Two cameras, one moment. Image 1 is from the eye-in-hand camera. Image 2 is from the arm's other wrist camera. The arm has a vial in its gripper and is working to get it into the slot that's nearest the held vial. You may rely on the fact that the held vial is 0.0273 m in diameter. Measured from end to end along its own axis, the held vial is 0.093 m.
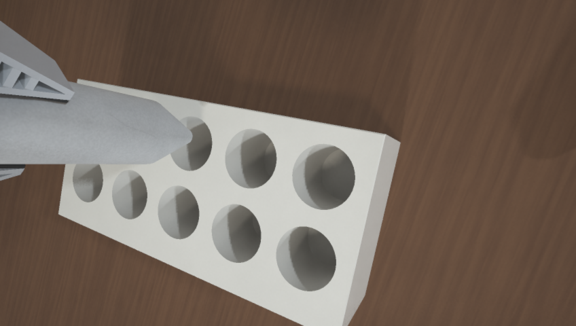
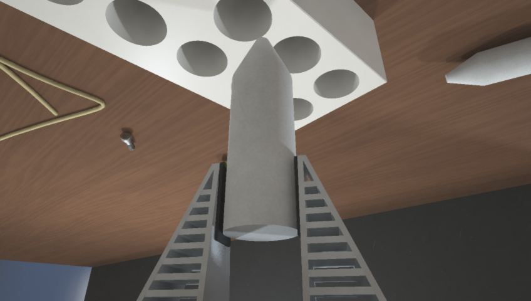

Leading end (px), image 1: [187, 136]
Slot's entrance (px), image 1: [189, 143]
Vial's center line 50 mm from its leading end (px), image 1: [89, 125]
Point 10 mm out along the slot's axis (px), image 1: [176, 142]
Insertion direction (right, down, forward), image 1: [0.41, 0.00, 0.91]
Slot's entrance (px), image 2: [242, 19]
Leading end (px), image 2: [262, 42]
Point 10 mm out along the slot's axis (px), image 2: [242, 33]
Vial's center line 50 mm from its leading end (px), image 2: [261, 130]
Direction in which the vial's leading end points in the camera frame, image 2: [0.00, -0.89, 0.45]
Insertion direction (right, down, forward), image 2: [0.00, -0.89, 0.45]
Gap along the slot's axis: 13 mm
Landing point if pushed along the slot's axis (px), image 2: [262, 23]
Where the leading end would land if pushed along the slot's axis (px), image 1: [204, 138]
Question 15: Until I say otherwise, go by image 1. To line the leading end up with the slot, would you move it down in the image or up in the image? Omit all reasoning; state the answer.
Down
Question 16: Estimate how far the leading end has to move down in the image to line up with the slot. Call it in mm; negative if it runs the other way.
4
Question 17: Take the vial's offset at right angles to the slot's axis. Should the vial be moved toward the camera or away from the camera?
away from the camera
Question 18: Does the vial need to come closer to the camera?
No.
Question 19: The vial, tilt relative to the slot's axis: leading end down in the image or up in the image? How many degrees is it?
0 deg
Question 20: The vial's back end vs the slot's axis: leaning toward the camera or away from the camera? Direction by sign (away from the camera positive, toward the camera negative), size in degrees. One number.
0
